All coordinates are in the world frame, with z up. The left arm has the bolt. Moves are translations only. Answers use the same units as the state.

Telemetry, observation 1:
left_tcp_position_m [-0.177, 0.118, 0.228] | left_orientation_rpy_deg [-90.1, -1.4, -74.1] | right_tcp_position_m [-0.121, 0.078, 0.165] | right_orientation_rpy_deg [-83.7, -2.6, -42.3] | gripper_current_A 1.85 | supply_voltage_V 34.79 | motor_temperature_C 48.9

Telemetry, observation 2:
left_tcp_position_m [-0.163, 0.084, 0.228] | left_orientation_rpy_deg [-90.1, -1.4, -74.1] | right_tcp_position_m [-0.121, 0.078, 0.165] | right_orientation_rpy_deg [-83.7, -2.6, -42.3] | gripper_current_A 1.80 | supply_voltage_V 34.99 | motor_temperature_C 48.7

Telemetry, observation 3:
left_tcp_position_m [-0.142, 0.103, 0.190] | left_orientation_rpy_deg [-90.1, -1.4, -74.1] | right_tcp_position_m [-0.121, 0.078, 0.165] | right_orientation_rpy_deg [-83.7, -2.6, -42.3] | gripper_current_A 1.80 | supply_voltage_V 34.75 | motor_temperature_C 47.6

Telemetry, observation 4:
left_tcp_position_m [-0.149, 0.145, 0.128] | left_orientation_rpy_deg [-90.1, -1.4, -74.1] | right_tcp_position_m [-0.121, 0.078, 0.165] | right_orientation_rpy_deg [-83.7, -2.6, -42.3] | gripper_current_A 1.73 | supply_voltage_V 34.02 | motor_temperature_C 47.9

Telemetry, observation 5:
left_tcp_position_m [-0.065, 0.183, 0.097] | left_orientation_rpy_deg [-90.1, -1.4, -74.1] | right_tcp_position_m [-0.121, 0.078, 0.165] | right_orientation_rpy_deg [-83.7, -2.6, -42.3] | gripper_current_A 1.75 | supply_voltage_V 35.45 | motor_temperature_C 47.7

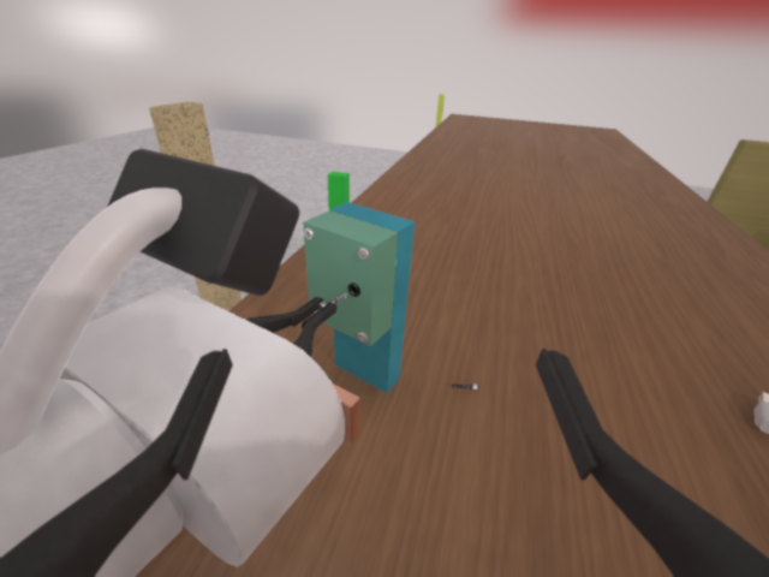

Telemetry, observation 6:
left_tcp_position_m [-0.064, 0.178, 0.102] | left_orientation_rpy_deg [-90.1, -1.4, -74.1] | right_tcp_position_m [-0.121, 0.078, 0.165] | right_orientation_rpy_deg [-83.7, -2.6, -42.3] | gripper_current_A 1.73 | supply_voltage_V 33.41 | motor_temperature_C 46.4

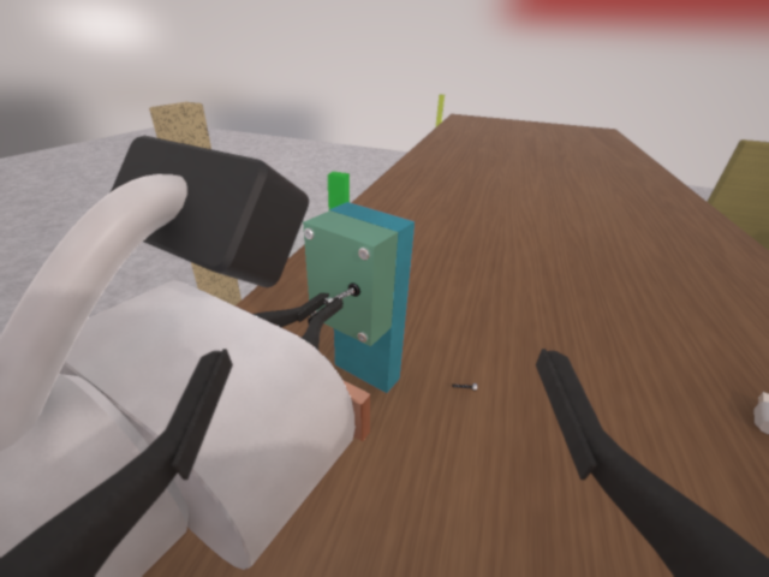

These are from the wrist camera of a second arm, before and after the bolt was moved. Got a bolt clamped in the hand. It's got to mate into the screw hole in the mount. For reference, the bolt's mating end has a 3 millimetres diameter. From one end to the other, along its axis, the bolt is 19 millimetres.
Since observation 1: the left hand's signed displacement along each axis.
[0.113, 0.060, -0.126]
